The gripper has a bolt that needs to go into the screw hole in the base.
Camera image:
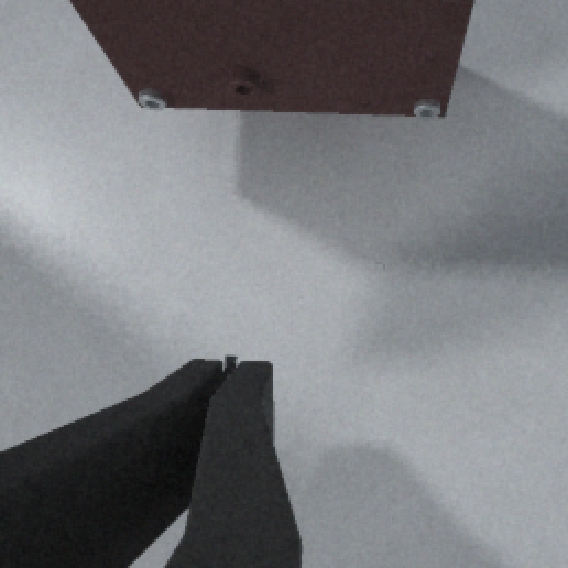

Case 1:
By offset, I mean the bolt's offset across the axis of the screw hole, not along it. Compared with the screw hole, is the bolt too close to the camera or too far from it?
Too far

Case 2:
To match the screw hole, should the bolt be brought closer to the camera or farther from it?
Closer
